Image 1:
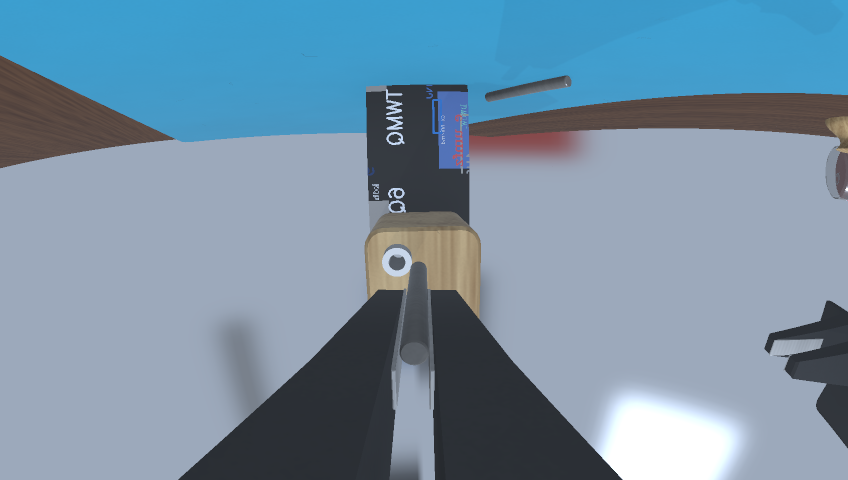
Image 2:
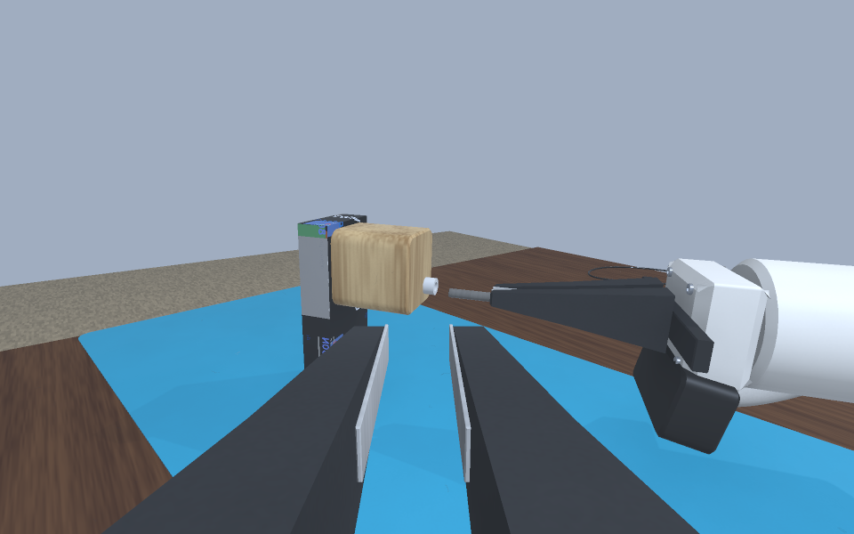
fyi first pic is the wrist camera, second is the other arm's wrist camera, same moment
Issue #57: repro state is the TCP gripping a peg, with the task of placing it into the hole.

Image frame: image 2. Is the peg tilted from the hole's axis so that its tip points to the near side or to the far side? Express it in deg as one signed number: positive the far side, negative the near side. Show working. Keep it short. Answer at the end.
If it were straight, the peg would be seen about 76° from end-on
It's seen about 78° from end-on
Its tail end leans 78 - 76 = 2° to the far side, so its tip points to the near side
Answer: -2
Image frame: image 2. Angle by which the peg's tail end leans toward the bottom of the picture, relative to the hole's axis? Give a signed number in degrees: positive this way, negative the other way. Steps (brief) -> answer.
Tip at (449, 292)
20 mm back along its center line: (485, 296)
If it were straight, that would be at (485, 297)
The difference has a component of 0.6 px toward the top of the picture
At about 1.85 px/mm, that's 0.6 / 1.85 = 0.3 mm
Its tail end leans asin(0.3 / 20) = 1° that way, so its tip points toward the bottom of the picture
Answer: -1
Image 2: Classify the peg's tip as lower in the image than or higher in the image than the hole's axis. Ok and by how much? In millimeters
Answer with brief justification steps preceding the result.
Tip at (449, 292), hole at (435, 286)
Gap along the axis ≈ 10.0 mm
Pushed straight in, it lands at (432, 290)
Its miss has a component of 4.3 px toward the bottom of the picture
Scale that way ≈ 1.76 px/mm
Offset = 4.3 / 1.76 = 2.4 mm
Answer: 2.4 mm lower
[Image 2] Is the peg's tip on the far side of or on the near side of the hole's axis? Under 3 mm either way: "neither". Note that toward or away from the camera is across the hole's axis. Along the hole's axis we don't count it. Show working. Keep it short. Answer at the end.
Image 2: tip at (449, 292), hole at (435, 286)
Image 1: tip at (418, 269), hole at (396, 262)
Let g be the gap along the axis, d the offset away from image 2's camera, and s the offset downward in image 2
s ≈ 2.5 mm
In image 2 it looks 7.9 mm out along the axis: 0.96 g + 0.27 d = 7.9
In image 1 it looks 6.7 mm across the axis (right is positive): -0.99 d + 0.14 s = 6.7
Solving: g = 10.0 mm, d = -6.4 mm
Answer: Near side
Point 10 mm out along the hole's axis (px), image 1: (395, 270)
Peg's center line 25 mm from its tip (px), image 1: (417, 298)
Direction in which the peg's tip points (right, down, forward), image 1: [0.00, -0.20, 0.98]
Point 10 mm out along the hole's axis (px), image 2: (452, 288)
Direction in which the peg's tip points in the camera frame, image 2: [-0.96, -0.09, 0.26]
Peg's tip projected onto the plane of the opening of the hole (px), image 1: (417, 260)
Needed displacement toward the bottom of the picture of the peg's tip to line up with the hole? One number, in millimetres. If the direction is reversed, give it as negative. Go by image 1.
0.5
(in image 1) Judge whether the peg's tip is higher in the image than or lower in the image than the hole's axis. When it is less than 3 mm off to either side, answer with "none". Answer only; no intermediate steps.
none
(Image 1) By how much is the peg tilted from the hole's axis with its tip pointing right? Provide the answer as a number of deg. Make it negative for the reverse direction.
2
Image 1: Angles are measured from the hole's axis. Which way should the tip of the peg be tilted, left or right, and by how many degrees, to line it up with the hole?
Left, 2 degrees
